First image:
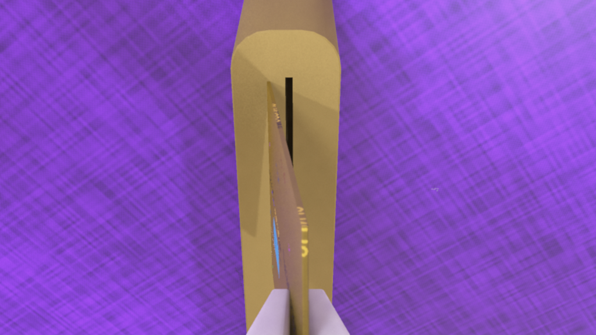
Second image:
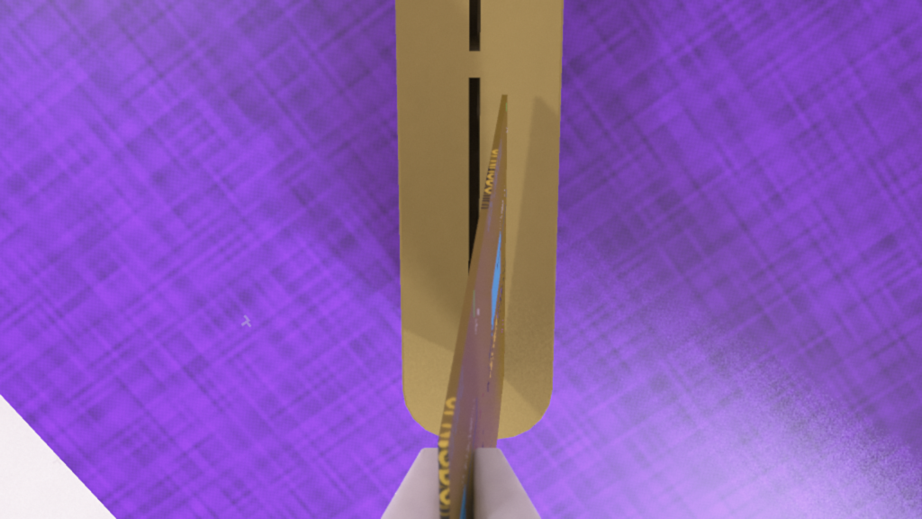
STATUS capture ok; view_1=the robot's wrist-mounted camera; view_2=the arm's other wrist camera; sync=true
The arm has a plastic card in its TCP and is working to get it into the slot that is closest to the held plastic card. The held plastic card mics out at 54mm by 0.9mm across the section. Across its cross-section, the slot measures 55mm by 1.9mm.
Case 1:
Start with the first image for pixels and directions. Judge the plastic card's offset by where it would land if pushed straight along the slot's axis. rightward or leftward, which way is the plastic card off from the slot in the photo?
leftward
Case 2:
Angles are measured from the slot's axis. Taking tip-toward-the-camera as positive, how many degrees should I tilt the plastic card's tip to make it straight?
13 degrees
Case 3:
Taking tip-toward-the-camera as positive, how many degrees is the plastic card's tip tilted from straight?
-13 degrees
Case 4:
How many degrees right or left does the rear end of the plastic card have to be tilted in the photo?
5° left.
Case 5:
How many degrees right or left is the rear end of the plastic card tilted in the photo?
5° right.
